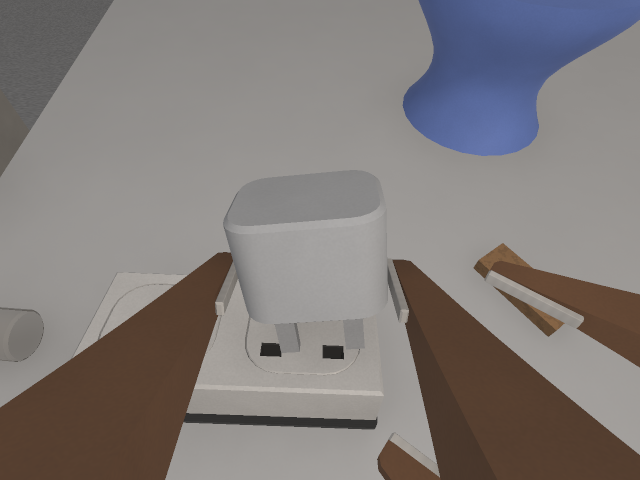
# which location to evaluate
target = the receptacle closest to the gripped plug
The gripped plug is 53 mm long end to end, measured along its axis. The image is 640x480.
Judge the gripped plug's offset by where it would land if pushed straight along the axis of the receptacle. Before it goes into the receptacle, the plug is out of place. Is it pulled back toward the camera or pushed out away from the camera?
Pulled back
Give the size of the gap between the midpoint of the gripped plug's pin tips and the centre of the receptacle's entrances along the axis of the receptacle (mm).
4.2
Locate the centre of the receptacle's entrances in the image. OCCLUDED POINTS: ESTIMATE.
[303, 328]
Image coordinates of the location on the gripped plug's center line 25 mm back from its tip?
[315, 272]
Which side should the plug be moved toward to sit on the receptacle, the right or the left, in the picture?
left
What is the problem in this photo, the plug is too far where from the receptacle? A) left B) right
B
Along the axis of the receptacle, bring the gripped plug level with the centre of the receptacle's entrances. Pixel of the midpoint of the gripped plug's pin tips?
[323, 333]
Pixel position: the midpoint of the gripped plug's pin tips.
[323, 327]
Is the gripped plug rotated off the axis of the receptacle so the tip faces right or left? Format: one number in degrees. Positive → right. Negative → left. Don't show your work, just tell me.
9
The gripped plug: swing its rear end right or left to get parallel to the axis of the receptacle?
right
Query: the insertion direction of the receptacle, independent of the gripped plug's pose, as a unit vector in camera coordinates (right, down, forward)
[-0.04, 0.72, 0.69]
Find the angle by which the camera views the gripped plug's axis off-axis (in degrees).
45
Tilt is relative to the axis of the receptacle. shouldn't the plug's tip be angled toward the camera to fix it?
no
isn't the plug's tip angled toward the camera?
yes
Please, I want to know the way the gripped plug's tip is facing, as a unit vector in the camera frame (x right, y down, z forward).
[0.11, 0.84, 0.53]
